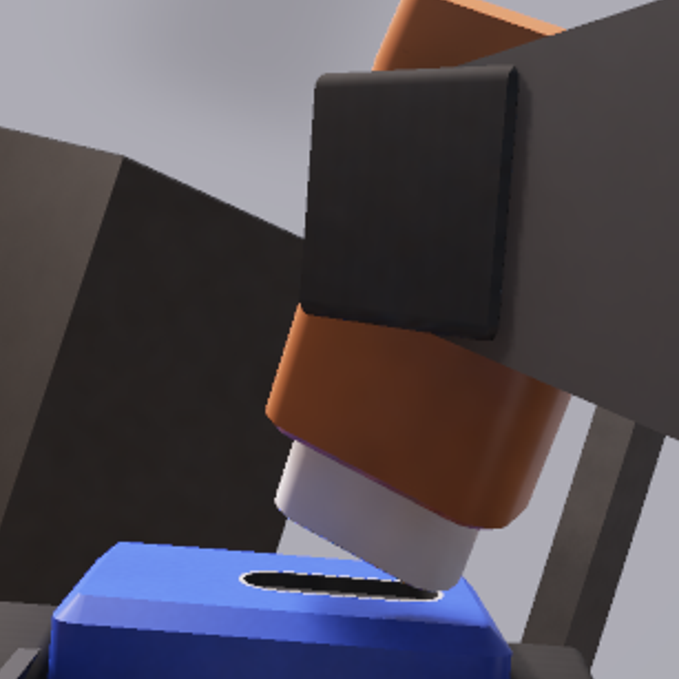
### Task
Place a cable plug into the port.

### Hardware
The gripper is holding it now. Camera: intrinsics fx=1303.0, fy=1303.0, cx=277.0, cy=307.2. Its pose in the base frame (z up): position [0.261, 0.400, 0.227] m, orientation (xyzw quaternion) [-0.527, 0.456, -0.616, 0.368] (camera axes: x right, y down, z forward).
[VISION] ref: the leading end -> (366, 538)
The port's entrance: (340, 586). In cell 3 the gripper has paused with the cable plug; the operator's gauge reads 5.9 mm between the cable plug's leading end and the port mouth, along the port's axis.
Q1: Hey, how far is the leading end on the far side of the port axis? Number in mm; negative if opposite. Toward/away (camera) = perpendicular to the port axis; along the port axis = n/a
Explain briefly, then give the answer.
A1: Leading end at (366, 538), port at (340, 586)
Gap along the axis ≈ 5.9 mm
Pushed straight in, it lands at (360, 606)
Its miss has a component of 18.3 px to the near side
Scale that way ≈ 2.39 px/mm
Offset = 18.3 / 2.39 = 7.7 mm
=> -7.7
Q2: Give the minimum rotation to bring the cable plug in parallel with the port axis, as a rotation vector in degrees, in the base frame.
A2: [-9, 21, -5]
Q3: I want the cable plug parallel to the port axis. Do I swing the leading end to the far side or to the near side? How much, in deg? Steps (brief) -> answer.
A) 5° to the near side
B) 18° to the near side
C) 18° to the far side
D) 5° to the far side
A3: If it were straight, the cable plug would be seen about 80° from end-on
It's seen about 62° from end-on
Its tail end leans 80 - 62 = 18° to the near side, so its leading end points to the far side
=> B
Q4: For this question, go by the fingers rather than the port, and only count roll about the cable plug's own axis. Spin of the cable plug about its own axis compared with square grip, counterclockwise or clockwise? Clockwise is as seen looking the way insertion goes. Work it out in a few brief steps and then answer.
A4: Across its leading end, its midline runs from (281, 492) to (455, 587)
Square in the fingers, that would run from (303, 485) to (435, 597)
So it's rolled about 21° counterclockwise
=> Counterclockwise
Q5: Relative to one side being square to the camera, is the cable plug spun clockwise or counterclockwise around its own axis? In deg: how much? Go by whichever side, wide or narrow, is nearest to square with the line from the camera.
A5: Clockwise, 17°
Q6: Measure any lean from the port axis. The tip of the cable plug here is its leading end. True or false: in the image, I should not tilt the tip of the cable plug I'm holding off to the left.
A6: True
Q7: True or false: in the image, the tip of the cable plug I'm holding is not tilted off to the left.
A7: False
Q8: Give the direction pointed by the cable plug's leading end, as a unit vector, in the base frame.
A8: [0.35, -0.08, -0.93]
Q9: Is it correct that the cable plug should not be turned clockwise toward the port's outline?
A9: Yes
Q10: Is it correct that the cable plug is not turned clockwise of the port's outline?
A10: No
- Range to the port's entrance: 12.4 cm
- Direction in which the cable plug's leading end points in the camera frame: [-0.28, 0.90, 0.33]
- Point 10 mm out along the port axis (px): (348, 479)
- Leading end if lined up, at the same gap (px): (345, 522)
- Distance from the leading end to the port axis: 7.9 mm
